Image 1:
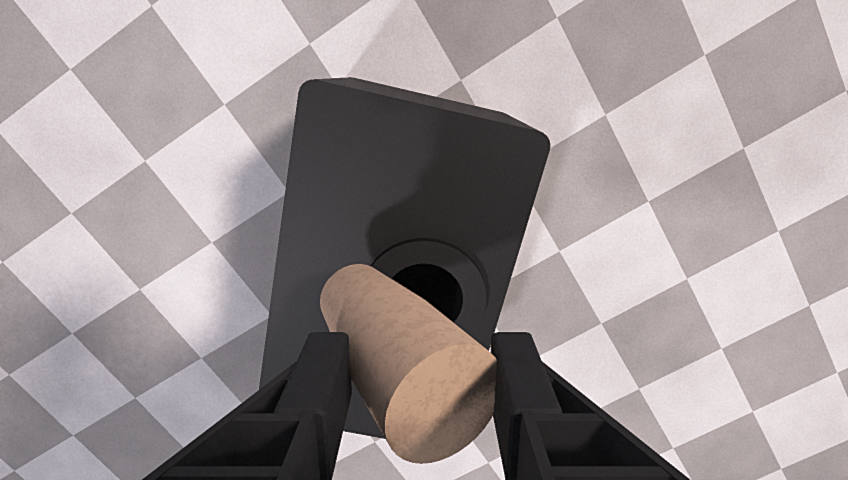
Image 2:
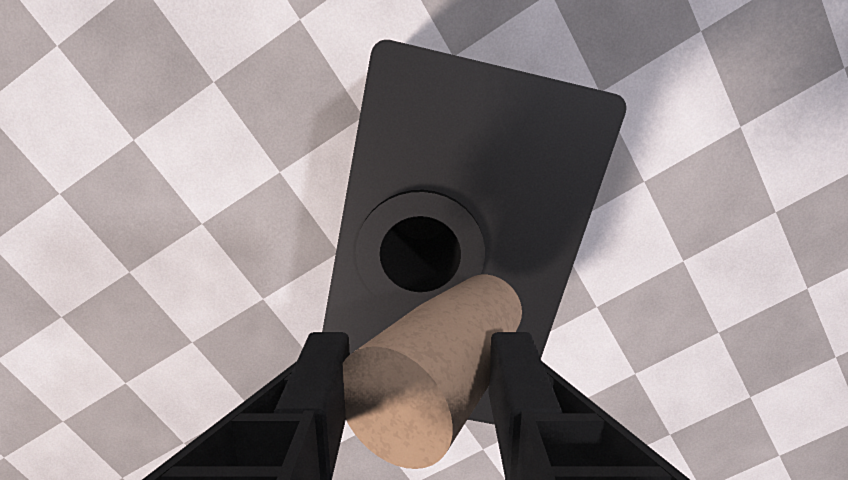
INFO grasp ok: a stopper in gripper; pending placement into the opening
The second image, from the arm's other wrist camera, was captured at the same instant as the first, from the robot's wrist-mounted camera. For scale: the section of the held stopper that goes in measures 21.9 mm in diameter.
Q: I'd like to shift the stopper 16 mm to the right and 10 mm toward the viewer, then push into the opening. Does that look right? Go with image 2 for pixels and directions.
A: Not yet. That move goes the wrong way. Tilt the stopper's rear end 28° to the right and 6° away from the viewer, pivoting on its tip. Shift the stopper 16 mm to the left and 10 mm toward the viewer. Then slide it straight in.
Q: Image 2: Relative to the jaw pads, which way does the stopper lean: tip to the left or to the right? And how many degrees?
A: 28° right
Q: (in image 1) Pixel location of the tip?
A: (354, 296)
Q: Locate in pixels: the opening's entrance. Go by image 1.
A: (423, 300)
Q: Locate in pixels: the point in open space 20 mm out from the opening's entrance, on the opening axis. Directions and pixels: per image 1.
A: (423, 336)
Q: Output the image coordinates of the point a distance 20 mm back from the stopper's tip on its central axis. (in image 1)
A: (386, 334)
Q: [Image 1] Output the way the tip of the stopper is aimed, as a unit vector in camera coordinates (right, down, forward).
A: [-0.47, -0.31, 0.83]
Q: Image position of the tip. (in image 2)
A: (488, 307)
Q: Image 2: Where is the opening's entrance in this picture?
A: (420, 255)
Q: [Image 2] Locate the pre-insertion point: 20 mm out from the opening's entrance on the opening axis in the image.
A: (419, 285)
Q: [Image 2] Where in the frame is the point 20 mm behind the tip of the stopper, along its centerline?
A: (454, 342)
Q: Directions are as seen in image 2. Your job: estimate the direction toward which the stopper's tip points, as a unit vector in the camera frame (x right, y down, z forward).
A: [0.47, -0.26, 0.84]
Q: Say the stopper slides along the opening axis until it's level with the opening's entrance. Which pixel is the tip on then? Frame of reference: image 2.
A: (482, 282)
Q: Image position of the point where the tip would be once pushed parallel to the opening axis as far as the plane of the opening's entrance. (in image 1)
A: (361, 273)
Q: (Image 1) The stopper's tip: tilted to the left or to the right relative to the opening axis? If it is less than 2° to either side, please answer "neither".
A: Left
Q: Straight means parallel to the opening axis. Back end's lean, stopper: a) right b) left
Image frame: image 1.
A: a
